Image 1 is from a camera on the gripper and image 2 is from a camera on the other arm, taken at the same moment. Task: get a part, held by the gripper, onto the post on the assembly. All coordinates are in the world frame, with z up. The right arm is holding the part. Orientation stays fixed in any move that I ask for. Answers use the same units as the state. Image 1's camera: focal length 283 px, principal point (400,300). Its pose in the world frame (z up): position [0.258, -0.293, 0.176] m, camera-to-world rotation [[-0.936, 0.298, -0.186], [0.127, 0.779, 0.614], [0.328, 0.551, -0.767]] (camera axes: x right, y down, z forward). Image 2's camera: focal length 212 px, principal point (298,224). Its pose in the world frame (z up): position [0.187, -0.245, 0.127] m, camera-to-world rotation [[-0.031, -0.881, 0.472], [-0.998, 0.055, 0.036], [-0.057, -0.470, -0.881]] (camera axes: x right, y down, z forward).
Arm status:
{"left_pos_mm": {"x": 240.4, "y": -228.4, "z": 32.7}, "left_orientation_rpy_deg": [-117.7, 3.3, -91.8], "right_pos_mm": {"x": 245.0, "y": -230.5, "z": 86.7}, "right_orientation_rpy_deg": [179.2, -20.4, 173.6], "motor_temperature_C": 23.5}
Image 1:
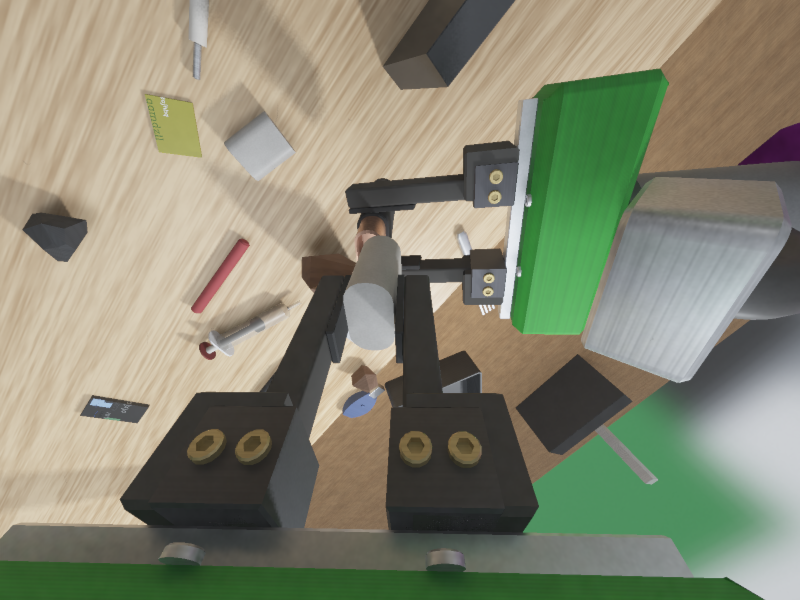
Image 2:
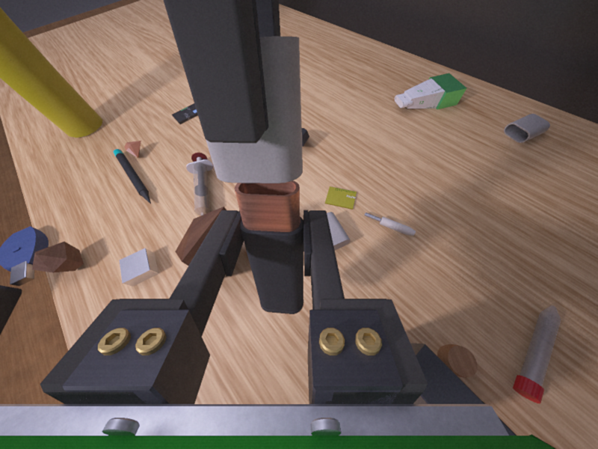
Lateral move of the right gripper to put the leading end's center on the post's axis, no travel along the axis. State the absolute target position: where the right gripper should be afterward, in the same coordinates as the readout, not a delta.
{"x": 251.2, "y": -231.1, "z": 84.4}
